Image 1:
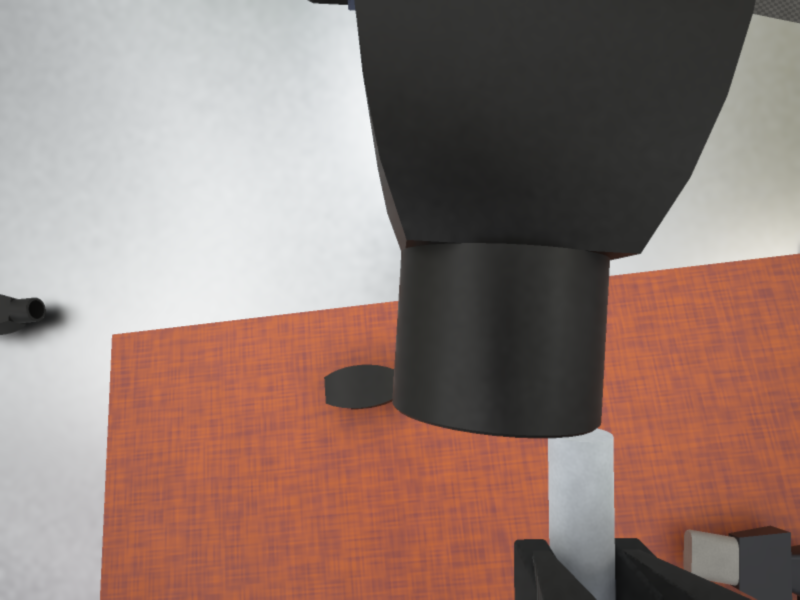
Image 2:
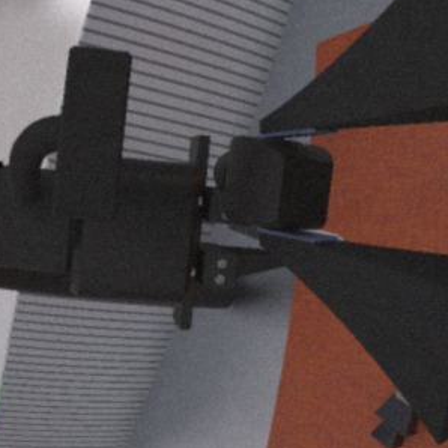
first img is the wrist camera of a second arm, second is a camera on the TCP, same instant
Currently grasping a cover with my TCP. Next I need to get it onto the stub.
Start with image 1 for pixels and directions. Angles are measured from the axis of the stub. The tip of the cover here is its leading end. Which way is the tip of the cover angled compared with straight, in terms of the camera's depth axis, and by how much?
Toward the camera, 2°
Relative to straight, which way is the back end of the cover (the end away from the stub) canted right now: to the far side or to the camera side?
Far side
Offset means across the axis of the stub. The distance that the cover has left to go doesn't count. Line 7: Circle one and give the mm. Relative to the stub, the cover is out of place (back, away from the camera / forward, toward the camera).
Forward, toward the camera, 69.0 mm
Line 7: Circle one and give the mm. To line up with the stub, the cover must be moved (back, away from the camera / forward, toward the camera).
Back, away from the camera, 69.0 mm
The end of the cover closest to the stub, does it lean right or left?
It leans left.
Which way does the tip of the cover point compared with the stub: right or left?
Left
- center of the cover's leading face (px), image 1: (492, 411)
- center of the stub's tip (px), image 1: (579, 433)
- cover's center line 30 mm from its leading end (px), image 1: (510, 97)
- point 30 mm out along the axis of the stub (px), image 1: (578, 299)
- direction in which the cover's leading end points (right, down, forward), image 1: [-0.06, 1.00, -0.01]
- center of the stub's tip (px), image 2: (333, 247)
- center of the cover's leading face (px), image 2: (234, 173)
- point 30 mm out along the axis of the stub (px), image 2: (366, 257)
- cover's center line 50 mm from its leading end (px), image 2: (285, 185)
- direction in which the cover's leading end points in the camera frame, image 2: [-0.18, -0.07, 0.98]
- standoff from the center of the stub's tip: 0.0192 m
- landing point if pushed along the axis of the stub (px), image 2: (221, 172)
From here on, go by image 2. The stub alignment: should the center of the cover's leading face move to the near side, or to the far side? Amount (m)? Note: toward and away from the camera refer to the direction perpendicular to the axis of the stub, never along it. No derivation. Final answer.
far side, 0.0657 m
